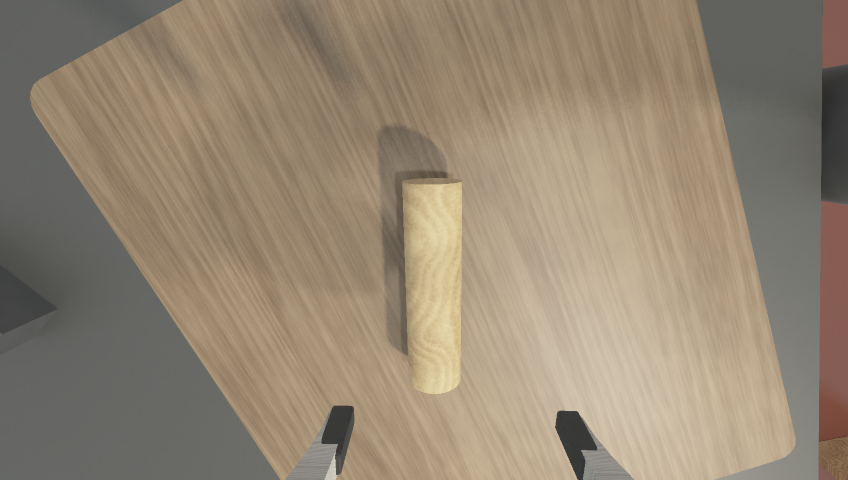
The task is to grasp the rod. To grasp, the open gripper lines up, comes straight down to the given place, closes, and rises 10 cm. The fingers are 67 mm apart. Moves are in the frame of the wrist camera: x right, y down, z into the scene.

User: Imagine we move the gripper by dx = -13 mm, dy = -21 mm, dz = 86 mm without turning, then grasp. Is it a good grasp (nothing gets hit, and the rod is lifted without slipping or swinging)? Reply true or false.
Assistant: false

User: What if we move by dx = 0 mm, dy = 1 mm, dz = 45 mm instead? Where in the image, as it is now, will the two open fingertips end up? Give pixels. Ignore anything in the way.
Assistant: (372, 371) and (520, 374)

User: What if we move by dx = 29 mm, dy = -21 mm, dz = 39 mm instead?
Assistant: (437, 325) and (590, 328)

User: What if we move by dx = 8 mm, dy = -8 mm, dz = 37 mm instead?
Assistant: (389, 355) and (544, 358)

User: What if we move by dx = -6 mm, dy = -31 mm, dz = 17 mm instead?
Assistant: (346, 312) and (523, 316)

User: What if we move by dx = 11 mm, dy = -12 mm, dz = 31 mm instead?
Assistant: (393, 352) and (554, 355)

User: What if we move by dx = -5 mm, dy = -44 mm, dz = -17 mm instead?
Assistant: (328, 288) and (560, 293)

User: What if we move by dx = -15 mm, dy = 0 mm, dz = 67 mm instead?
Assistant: (350, 353) and (480, 356)
